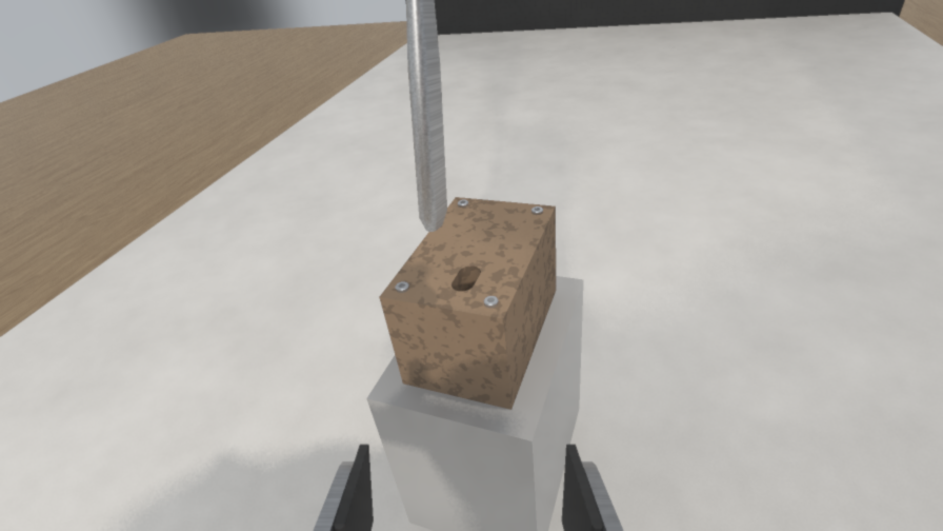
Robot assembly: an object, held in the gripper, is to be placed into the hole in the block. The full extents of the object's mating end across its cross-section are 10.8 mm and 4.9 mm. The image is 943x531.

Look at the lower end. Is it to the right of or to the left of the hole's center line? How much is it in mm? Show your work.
Lower end at x=434, y=227, hole at x=466, y=278
Gap along the axis ≈ 28.0 mm
Pushed straight in, it lands at x=448, y=307
Its miss has a component of 22.2 px left
Scale that way ≈ 3.27 px/mm
Offset = 22.2 / 3.27 = 6.8 mm
So: left, 6.8 mm

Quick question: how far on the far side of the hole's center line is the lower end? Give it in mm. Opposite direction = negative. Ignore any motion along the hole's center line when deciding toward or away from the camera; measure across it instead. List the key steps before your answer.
Lower end at x=434, y=227, hole at x=466, y=278
Gap along the axis ≈ 28.0 mm
Pushed straight in, it lands at x=448, y=307
Its miss has a component of 26.0 px to the near side
Scale that way ≈ 2.06 px/mm
Offset = 26.0 / 2.06 = 12.6 mm
So: -12.6

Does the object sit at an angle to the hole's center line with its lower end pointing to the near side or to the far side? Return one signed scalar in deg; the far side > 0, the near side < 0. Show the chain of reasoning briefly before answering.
If it were straight, the object would be seen about 59° from end-on
It's seen about 68° from end-on
Its rear end leans 68 - 59 = 9° to the far side, so its lower end points to the near side
So: -9

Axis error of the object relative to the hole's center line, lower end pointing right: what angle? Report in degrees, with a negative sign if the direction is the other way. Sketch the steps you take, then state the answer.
Lower end at x=434, y=227
30 mm back along its center line: x=427, y=109
If it were straight, that would be at x=415, y=116
The difference has a component of 12.5 px right
At about 4.3 px/mm, that's 12.5 / 4.3 = 2.9 mm
Its rear end leans asin(2.9 / 30) = 6° that way, so its lower end points left
So: -6

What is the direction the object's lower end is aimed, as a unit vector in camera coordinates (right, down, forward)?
[0.03, 0.89, 0.45]

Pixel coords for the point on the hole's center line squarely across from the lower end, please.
x=455, y=200
